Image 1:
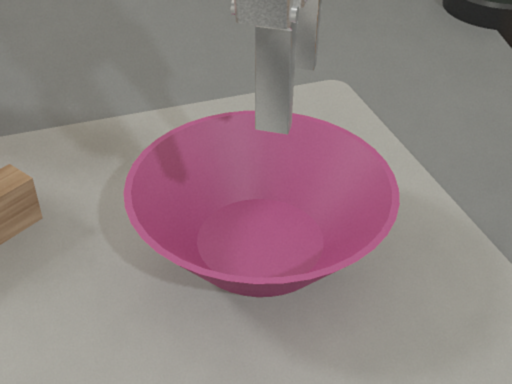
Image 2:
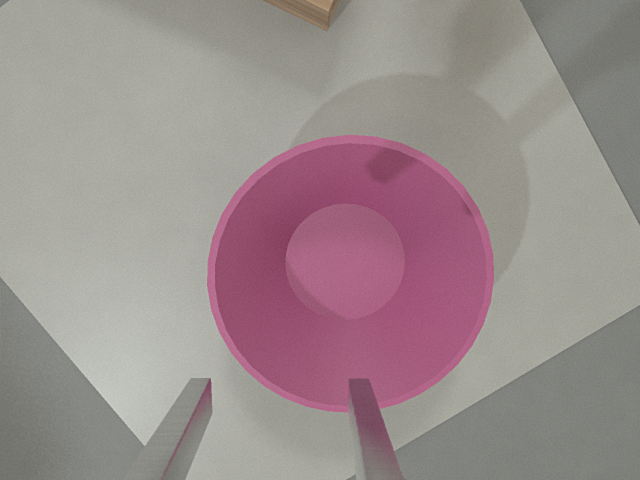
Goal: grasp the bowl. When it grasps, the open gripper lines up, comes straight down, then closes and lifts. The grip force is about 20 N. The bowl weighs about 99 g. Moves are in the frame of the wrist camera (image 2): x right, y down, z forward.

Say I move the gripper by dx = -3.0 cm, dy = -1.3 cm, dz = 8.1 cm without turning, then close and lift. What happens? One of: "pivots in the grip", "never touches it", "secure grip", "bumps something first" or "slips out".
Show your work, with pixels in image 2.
Open fingertips: [193, 307] and [276, 307]
Their height above the table: 2.5 cm
Way in: clear.
The fingers overlap it by 1.6 cm from their tips.
Width at the pads: 1.9 cm
Once gripped, the pads press on it about 30° from head-on.
Weight: about 99 g
Center of mass: [347, 269], 5.8 cm horizontally from the middle of where it's gripped
That's more twist than the pads can resist.
Answer: pivots in the grip

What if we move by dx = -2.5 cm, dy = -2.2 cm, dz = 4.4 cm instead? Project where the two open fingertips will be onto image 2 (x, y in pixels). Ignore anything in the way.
[179, 302] and [280, 302]

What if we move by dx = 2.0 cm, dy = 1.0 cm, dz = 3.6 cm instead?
[288, 386] and [394, 387]

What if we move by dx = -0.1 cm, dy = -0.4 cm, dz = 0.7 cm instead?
[213, 376] and [342, 376]

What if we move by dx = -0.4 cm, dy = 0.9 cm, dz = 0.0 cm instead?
[199, 425] and [335, 425]
